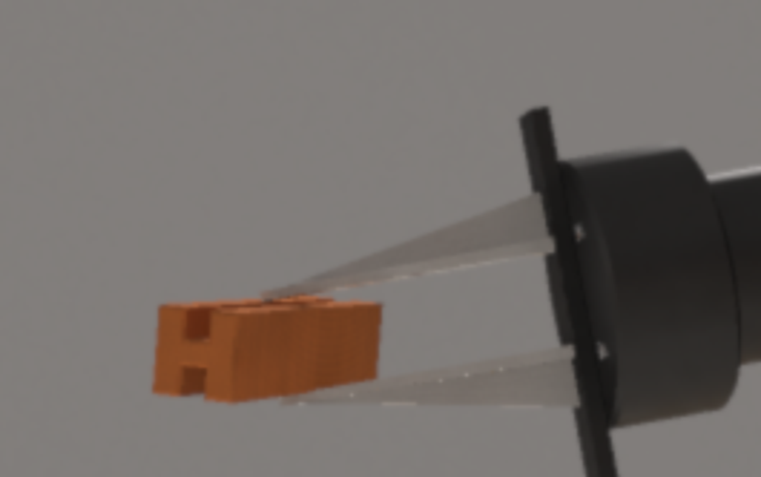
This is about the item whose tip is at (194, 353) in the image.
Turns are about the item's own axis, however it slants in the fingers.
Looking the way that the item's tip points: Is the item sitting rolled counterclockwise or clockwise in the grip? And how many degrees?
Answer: 16.0° counterclockwise

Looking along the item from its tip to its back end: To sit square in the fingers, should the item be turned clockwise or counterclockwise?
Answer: counterclockwise

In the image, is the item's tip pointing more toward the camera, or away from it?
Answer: toward

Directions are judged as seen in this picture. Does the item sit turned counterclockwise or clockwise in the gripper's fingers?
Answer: clockwise
